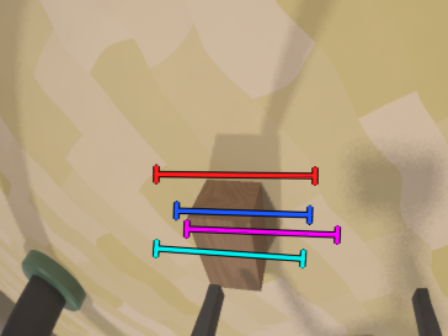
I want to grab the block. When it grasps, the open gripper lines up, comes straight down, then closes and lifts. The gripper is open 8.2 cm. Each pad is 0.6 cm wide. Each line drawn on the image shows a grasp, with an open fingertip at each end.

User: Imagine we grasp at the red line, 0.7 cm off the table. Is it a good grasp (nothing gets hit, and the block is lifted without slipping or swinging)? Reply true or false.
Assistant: false
